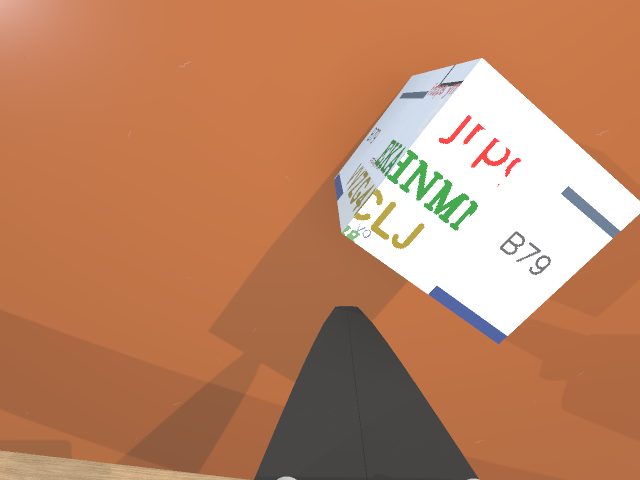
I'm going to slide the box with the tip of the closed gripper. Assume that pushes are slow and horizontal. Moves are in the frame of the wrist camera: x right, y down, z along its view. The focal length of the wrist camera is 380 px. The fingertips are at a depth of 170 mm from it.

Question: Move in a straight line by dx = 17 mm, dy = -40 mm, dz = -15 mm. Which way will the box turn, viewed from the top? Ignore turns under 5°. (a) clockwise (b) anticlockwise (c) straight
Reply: a

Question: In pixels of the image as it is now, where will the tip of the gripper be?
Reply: [390, 218]

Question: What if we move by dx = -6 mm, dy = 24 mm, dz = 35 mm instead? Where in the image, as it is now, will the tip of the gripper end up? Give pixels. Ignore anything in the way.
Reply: [329, 342]

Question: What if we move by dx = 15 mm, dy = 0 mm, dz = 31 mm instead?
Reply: [370, 299]

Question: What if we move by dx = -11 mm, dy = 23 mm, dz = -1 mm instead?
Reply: [321, 362]
